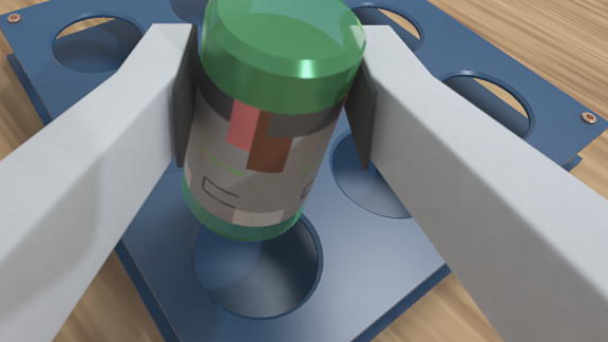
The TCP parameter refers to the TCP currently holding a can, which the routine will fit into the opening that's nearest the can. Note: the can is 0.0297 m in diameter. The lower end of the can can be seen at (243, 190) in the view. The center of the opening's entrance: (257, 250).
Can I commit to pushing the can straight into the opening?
No. Swing the can's rear end 4° left and 3° closer to the camera, pivoting on its lower end. Move the can 5.6 mm right and 6.9 mm closer to the camera. Then push it straight in.

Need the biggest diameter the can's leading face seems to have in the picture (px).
106 px

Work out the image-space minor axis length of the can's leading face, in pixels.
87 px

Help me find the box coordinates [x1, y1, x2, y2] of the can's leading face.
[190, 149, 295, 237]

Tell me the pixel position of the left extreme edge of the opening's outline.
(195, 240)

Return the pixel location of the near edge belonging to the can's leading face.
(235, 236)

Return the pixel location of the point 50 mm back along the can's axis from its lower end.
(285, 25)

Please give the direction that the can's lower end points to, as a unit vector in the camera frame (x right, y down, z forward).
[-0.16, 0.76, 0.63]

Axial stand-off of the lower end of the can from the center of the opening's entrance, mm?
14.5 mm

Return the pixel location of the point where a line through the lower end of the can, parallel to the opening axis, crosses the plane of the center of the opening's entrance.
(239, 222)
